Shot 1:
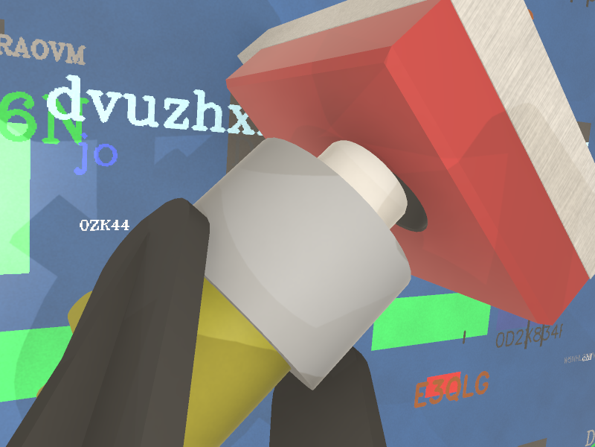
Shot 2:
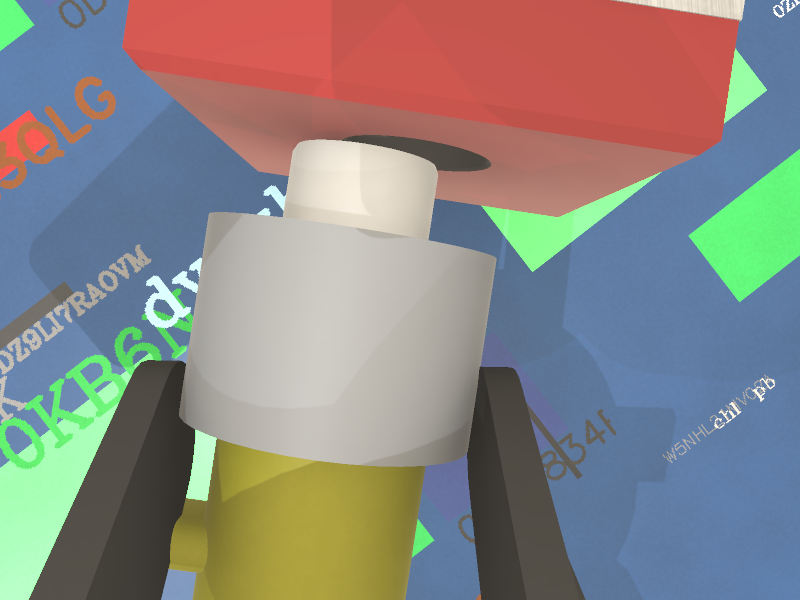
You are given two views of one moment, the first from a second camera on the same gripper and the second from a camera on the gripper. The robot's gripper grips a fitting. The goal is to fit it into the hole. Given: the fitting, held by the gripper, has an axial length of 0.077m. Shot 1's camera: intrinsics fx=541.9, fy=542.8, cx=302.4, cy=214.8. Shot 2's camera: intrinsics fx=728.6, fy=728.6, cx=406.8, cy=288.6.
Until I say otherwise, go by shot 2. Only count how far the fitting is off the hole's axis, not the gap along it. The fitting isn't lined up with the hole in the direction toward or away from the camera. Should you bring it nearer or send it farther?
Farther
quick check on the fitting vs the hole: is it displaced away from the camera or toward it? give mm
toward the camera, 1 mm
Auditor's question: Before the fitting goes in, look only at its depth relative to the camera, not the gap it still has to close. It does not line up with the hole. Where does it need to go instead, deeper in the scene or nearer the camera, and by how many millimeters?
Deeper in the scene, 1 mm
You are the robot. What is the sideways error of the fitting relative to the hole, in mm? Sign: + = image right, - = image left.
-7 mm
